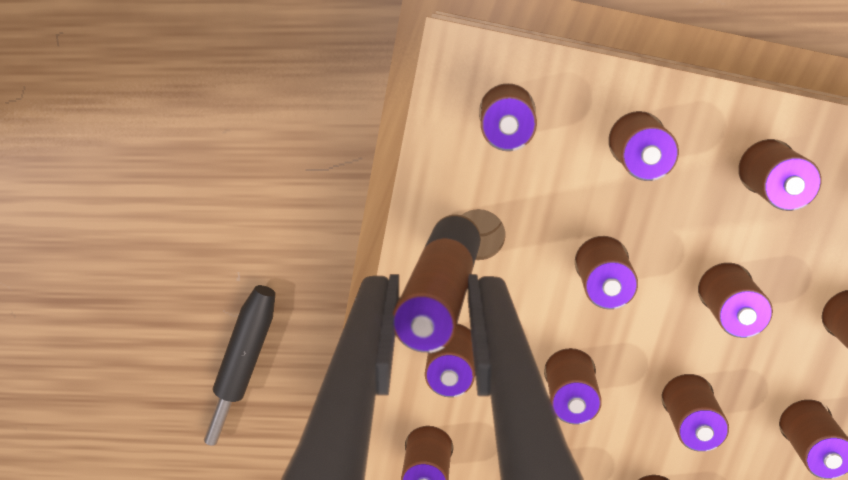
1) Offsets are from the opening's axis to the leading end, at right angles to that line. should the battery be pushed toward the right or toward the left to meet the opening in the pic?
toward the right
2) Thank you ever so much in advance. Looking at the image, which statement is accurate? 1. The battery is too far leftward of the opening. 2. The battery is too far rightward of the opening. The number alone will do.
1
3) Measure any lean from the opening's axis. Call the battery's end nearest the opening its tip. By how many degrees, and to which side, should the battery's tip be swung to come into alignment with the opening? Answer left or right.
4.6 degrees, left
